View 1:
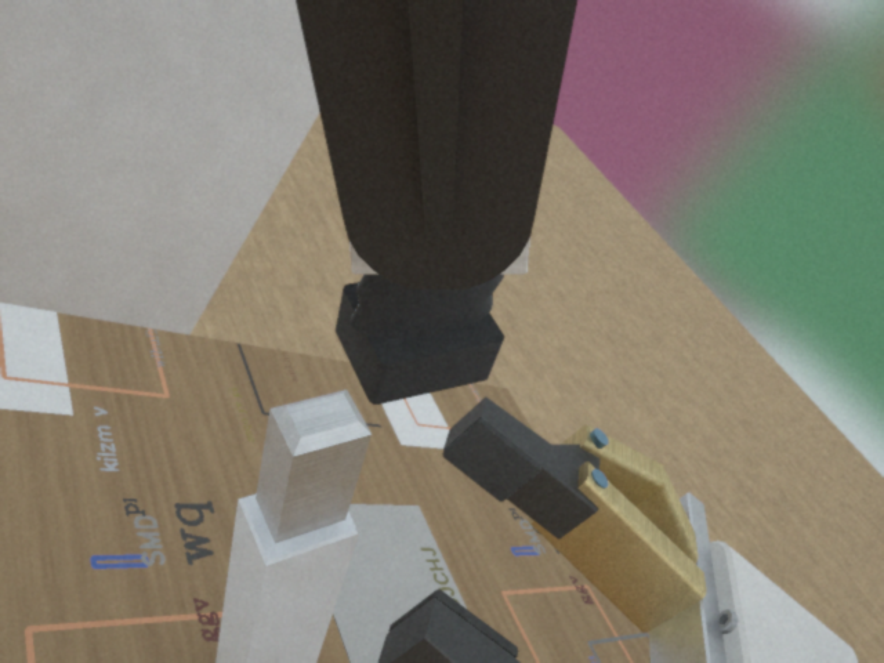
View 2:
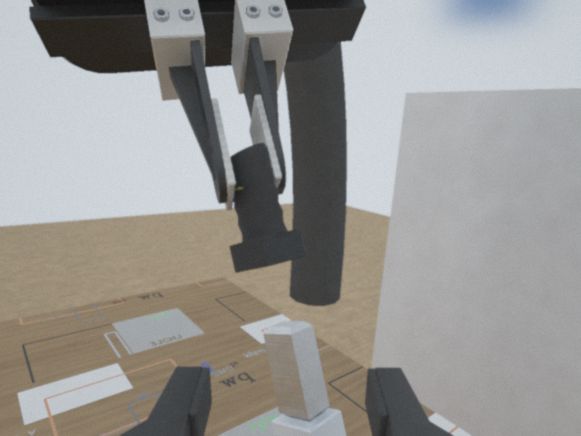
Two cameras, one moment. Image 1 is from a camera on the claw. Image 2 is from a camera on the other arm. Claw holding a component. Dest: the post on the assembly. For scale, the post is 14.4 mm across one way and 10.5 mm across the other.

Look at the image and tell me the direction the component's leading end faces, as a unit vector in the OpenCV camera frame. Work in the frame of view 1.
[-0.23, 0.69, 0.69]
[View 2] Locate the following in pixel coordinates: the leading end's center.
(270, 264)
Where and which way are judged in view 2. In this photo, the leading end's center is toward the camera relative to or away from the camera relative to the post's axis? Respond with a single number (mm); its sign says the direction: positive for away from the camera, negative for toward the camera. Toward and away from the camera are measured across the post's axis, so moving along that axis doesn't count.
-11.2
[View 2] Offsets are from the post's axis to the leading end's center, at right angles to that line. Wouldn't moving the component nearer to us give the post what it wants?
No
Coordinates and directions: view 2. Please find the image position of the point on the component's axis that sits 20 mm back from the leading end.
(256, 204)
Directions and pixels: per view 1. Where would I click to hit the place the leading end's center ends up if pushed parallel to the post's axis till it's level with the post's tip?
(383, 440)
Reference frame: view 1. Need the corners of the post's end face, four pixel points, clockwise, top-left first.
(286, 407), (343, 393), (358, 421), (301, 437)
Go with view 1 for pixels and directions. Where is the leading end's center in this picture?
(411, 354)
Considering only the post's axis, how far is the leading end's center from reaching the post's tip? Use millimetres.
21.5 mm
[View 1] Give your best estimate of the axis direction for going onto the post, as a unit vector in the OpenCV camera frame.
[-0.25, 0.70, 0.67]
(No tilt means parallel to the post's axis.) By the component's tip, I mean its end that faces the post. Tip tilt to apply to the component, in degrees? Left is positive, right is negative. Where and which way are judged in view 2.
+1.6°
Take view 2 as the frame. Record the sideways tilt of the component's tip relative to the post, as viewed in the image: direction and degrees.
Right, 1.6°
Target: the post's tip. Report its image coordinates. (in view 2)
(286, 323)
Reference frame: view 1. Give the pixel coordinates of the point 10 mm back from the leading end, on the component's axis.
(425, 307)
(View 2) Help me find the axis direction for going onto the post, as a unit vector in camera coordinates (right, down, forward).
[0.20, 0.98, -0.06]
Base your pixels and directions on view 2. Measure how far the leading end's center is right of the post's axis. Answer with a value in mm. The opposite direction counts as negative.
-1.4
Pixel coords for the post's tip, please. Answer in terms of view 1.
(322, 414)
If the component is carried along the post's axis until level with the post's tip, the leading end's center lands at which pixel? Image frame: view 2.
(283, 331)
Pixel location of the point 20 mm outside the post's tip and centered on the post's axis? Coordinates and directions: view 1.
(341, 332)
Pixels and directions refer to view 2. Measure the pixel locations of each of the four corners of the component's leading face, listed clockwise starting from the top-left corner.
(233, 273), (271, 263), (308, 256), (269, 266)
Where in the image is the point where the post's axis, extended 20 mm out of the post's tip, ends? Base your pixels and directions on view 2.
(274, 266)
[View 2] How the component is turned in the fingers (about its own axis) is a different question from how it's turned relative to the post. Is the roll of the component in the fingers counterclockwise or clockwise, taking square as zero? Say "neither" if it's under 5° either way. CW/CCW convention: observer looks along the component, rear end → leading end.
Counterclockwise
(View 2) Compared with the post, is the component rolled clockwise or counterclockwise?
Clockwise
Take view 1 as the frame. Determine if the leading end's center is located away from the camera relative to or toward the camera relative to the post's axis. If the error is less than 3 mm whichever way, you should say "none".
none
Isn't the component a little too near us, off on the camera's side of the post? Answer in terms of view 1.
Yes
